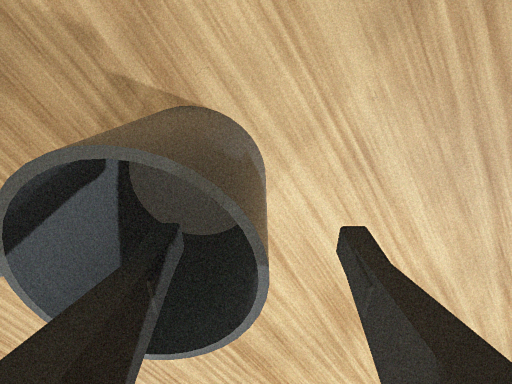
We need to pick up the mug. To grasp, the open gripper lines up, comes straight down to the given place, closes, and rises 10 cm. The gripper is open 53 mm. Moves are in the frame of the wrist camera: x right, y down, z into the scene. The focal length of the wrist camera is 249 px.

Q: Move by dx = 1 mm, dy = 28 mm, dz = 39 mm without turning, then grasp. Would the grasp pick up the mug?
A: No.

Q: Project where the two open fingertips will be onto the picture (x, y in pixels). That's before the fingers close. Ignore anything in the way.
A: (208, 278) and (314, 280)

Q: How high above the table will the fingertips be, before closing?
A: 47 mm
